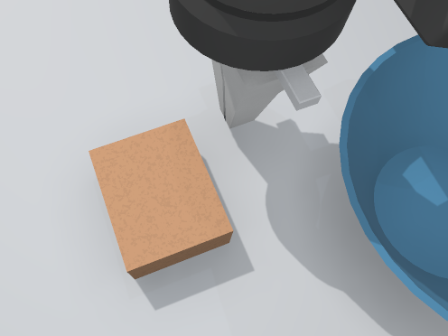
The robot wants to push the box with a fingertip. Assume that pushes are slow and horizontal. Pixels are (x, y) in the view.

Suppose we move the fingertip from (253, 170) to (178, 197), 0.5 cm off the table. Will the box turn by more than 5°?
No
